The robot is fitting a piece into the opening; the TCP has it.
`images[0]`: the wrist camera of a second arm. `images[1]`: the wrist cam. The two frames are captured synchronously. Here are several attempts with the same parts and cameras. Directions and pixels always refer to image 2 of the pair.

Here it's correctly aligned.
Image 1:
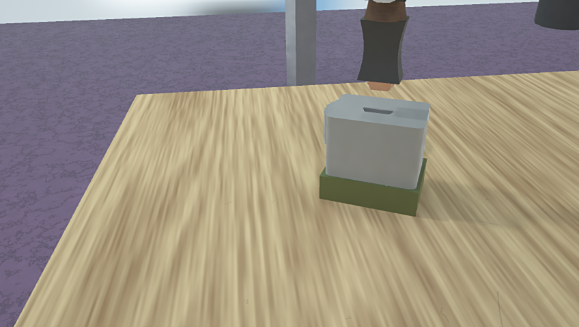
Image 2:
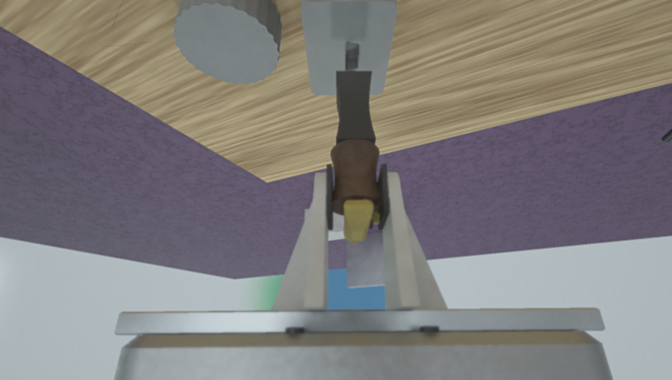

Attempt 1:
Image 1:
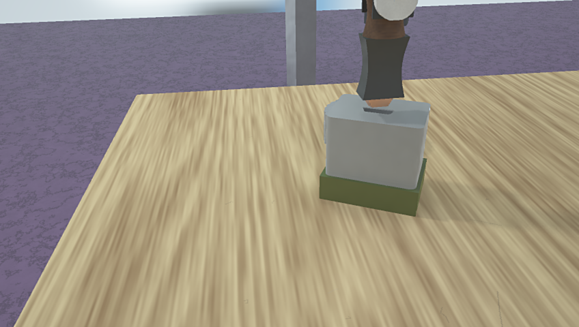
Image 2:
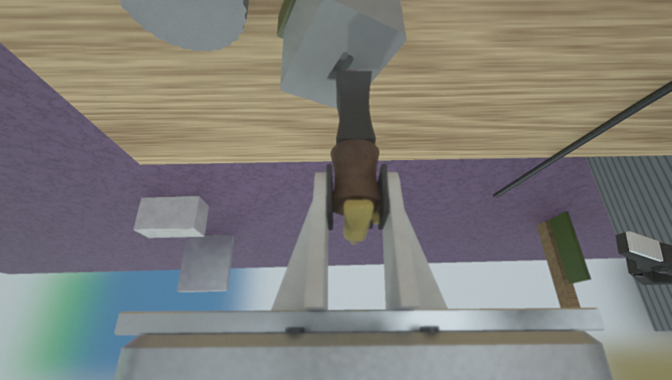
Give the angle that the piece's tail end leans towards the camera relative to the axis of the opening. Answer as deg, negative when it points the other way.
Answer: -1
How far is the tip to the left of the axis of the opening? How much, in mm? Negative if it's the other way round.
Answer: -4.6

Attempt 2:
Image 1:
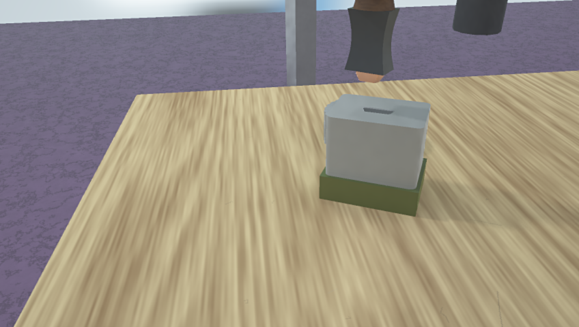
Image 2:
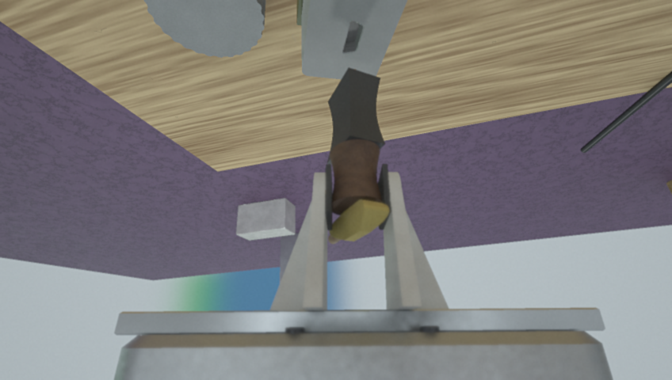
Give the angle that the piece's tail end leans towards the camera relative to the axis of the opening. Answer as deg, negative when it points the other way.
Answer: +1
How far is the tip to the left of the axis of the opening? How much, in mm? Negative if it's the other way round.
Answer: +1.7

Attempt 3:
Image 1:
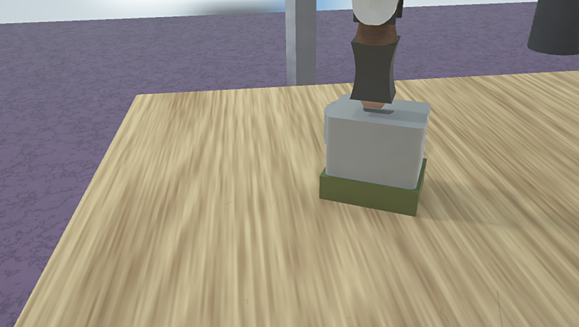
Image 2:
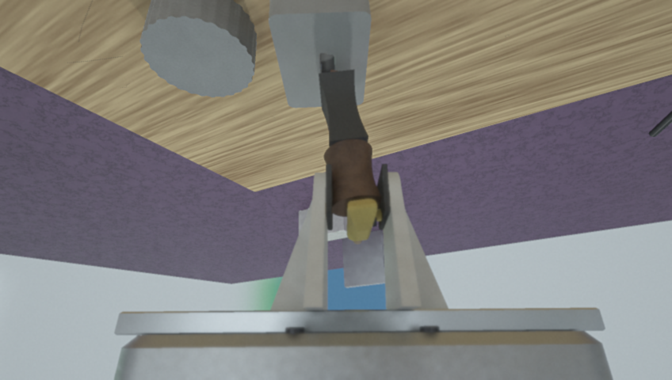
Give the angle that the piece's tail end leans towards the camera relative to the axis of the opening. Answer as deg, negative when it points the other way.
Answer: 0
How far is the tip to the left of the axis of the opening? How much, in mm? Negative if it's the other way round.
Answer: -2.6
